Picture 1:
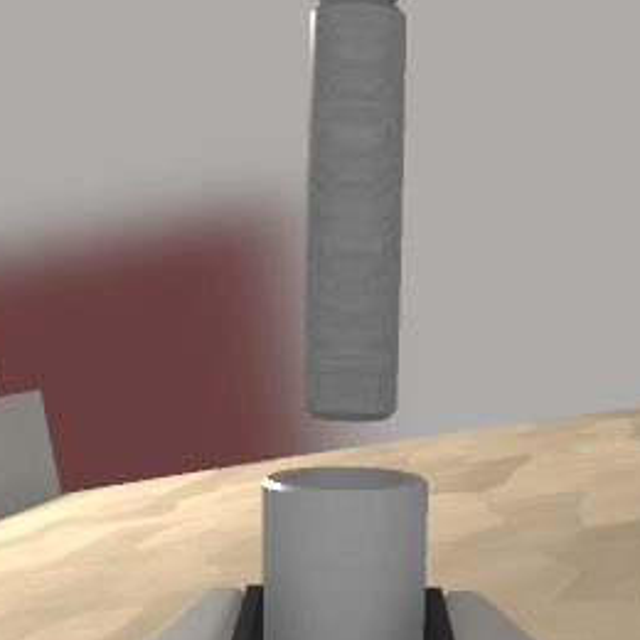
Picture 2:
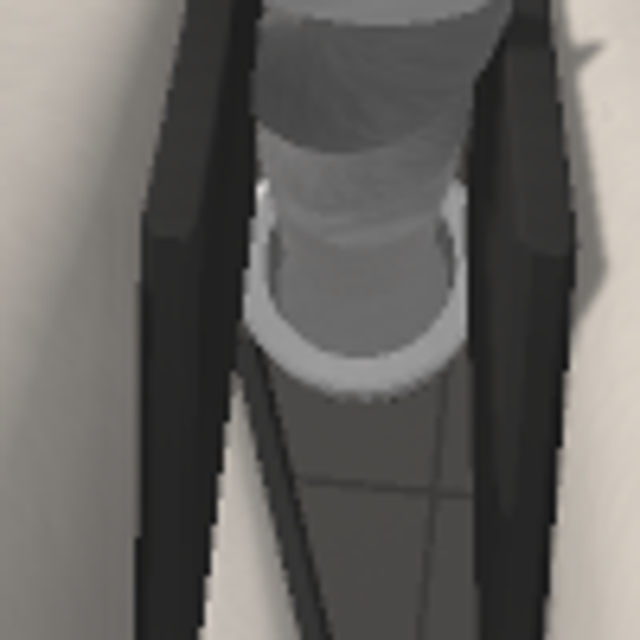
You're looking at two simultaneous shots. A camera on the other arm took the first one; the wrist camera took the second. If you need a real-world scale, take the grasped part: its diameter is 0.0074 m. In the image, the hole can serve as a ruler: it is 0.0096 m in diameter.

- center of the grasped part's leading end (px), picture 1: (349, 417)
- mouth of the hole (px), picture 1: (345, 477)
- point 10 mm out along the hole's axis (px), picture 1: (347, 348)
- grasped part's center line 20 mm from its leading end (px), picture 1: (355, 162)
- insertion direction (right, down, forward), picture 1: [-0.01, 0.97, 0.23]
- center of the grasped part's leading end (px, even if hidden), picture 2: (356, 223)
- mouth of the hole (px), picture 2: (360, 263)
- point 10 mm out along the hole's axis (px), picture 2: (358, 247)
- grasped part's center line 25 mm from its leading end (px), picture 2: (358, 168)
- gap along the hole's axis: 4.5 mm
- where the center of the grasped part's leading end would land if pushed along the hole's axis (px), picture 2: (357, 231)
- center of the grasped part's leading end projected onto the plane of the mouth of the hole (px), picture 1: (348, 474)
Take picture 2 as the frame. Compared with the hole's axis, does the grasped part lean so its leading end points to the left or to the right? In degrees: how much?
left, 0.8°
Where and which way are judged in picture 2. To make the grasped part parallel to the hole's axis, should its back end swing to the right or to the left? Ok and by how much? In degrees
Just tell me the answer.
left, 0.8°
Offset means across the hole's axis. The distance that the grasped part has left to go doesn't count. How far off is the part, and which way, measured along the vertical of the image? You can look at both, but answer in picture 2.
1.6 mm toward the top
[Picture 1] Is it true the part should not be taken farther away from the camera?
Yes
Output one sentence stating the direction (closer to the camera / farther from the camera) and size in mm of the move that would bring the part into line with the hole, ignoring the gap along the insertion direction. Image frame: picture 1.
Move it 1.6 mm closer to the camera.
